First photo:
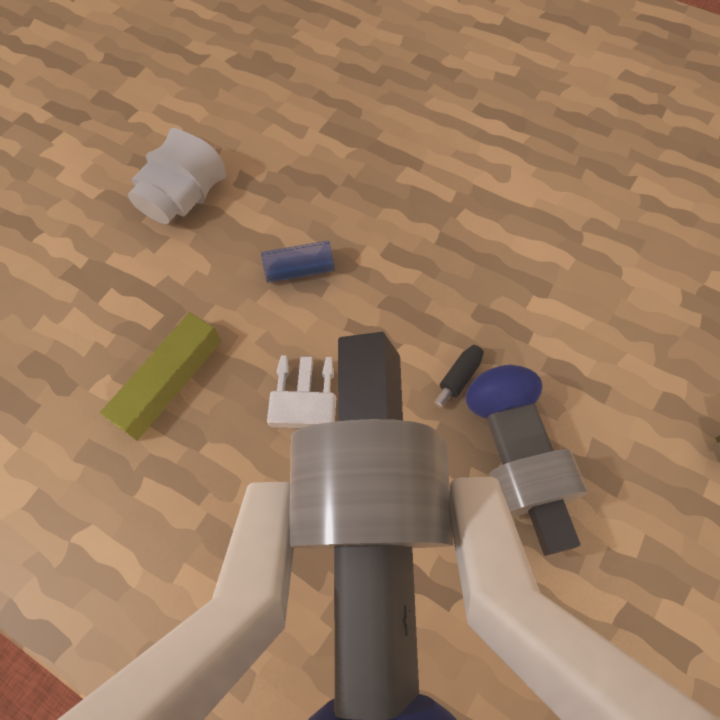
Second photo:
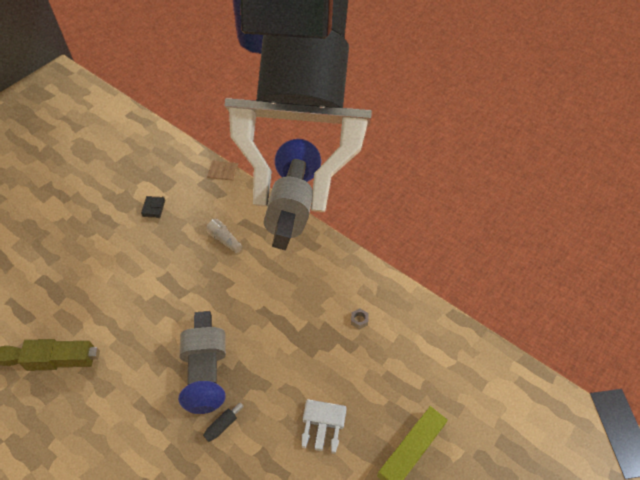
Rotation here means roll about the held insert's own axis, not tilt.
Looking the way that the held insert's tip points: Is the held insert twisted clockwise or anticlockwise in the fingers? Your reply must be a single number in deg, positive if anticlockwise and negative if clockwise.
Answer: 15.2
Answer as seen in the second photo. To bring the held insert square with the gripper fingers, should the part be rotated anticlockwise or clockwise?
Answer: anticlockwise
